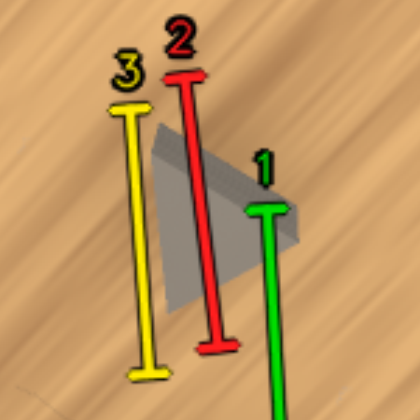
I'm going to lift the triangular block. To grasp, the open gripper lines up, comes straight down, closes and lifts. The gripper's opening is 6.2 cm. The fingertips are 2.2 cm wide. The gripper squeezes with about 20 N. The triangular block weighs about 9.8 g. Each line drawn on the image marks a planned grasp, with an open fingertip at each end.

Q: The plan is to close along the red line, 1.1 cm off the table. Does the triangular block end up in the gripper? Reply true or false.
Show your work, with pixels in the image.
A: Open fingertips: [184, 77] and [218, 347]
Way in: clear.
The fingers overlap it by 1.0 cm from their tips.
Width at the pads: 3.5 cm
Once gripped, the pads press on it head-on.
Weight: about 9.8 g
Center of mass: [208, 218], 0.3 cm horizontally from the middle of where it's gripped
The pads can hold that.
Answer: true
